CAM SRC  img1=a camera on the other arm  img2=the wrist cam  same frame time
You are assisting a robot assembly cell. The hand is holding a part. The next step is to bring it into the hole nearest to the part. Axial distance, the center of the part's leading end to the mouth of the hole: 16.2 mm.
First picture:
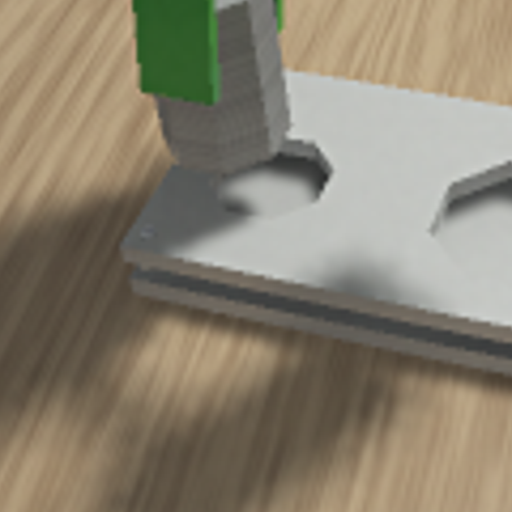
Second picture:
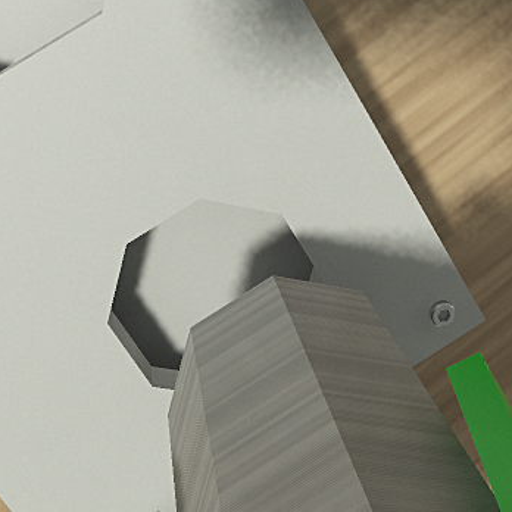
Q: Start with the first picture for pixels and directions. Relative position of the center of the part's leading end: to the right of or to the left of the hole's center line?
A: Left
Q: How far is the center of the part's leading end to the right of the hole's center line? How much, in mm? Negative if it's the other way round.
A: -9.2
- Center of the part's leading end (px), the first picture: x=227, y=132
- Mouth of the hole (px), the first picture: x=271, y=175
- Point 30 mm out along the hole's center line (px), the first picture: x=257, y=83
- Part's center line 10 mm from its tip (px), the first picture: x=221, y=101
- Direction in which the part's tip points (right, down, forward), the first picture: [-0.02, 0.70, 0.71]
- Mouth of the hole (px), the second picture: x=216, y=301
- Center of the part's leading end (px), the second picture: x=289, y=387
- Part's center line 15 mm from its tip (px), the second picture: x=315, y=462
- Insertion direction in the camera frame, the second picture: [-0.15, -0.17, 0.97]
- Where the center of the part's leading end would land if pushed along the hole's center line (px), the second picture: x=268, y=327
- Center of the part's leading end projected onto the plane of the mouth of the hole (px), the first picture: x=235, y=181
